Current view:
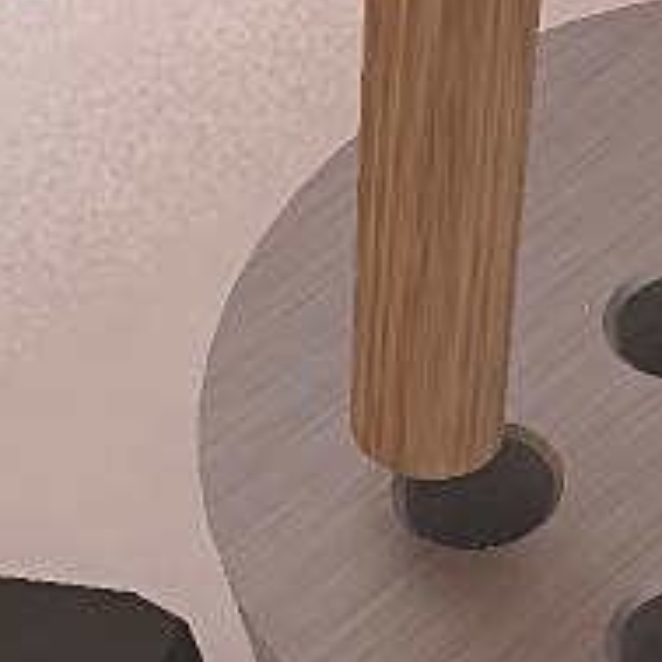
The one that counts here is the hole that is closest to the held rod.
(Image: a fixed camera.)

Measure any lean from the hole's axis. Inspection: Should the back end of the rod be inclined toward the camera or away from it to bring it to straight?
The back end should be inclined 5° toward the camera.

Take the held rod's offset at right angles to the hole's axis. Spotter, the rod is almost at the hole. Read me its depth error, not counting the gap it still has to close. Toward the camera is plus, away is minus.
-0.9 mm

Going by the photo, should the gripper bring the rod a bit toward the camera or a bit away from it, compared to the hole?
A bit toward the camera, 0.9 mm.

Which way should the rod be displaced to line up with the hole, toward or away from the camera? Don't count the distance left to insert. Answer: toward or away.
toward

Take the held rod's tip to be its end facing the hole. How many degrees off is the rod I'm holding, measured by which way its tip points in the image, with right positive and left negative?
-13°

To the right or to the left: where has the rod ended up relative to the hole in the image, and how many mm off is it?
To the left, 3.1 mm

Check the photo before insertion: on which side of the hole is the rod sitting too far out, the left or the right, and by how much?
The left, 3.1 mm

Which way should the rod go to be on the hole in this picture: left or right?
right
